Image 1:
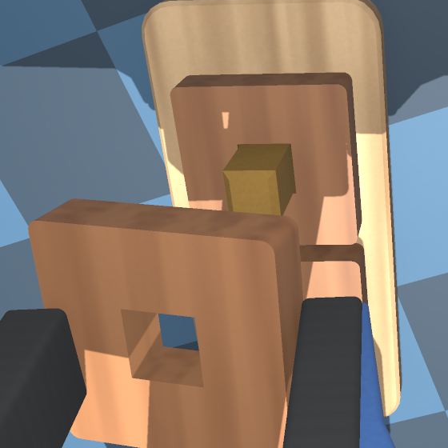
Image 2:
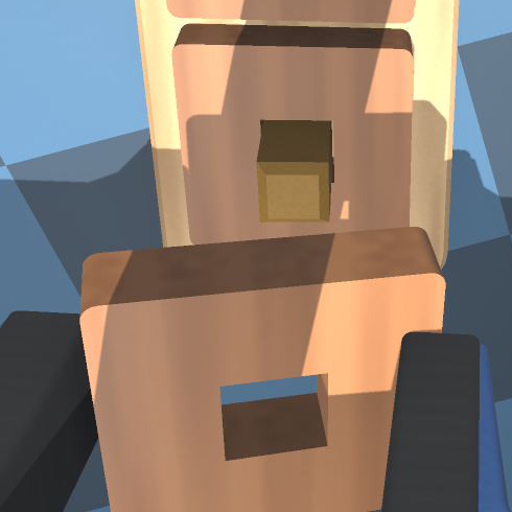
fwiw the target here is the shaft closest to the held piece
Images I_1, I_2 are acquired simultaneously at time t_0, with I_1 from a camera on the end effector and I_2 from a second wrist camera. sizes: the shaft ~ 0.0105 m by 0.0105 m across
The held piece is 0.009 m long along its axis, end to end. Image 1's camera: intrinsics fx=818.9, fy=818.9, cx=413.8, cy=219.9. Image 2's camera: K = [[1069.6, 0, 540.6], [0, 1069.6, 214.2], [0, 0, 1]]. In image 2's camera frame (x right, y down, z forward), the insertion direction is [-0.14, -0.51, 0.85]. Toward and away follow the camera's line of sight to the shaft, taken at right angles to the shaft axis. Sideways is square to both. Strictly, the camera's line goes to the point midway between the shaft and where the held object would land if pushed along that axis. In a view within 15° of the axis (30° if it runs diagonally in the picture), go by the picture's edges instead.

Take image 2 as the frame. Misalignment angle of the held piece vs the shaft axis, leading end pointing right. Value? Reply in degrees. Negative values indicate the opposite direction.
-10.1

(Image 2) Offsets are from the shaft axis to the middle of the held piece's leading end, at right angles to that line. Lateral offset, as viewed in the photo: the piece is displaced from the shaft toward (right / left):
Left

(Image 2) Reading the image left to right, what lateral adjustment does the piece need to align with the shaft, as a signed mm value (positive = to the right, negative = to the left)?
+1 mm

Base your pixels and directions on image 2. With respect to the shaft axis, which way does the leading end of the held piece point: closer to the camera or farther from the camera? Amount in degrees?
closer, 2.7°

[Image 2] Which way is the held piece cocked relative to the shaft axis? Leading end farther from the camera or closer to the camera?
closer

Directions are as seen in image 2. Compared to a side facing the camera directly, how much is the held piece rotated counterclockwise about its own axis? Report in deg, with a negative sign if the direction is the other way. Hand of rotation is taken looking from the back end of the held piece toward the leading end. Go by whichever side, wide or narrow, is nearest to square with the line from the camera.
-4.8

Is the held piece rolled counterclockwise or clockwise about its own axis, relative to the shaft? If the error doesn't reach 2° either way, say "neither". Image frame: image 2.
neither

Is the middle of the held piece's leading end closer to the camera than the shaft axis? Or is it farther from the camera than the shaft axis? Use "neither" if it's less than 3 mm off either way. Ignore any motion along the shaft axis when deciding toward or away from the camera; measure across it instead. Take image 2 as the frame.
neither

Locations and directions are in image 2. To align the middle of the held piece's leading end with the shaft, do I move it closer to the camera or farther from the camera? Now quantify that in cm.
farther, 0.1 cm

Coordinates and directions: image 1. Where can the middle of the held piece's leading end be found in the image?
(192, 318)

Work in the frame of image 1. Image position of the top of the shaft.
(250, 198)

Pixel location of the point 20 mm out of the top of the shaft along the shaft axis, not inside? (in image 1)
(223, 246)

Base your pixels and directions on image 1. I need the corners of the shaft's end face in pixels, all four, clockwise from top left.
(228, 180), (267, 180), (271, 215), (234, 215)

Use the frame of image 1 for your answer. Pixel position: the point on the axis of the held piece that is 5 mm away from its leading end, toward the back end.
(176, 334)

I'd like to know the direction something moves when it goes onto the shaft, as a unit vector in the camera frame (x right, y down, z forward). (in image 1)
[0.06, -0.44, 0.90]

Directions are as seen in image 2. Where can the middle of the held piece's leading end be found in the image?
(267, 363)

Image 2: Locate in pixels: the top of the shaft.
(293, 197)

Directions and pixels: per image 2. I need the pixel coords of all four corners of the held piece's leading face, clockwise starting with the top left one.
(80, 252), (428, 223), (413, 449), (117, 493)

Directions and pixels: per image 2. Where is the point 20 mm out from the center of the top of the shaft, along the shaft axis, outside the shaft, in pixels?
(285, 271)

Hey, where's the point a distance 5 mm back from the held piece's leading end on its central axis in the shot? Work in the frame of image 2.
(272, 392)

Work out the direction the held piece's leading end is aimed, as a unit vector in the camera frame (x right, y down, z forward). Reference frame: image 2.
[-0.30, -0.56, 0.77]

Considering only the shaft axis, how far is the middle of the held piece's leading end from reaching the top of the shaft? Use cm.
4.1 cm

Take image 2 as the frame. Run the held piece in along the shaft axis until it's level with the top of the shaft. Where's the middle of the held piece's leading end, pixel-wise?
(287, 190)

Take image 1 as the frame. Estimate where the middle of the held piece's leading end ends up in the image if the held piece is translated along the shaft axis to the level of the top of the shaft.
(255, 203)
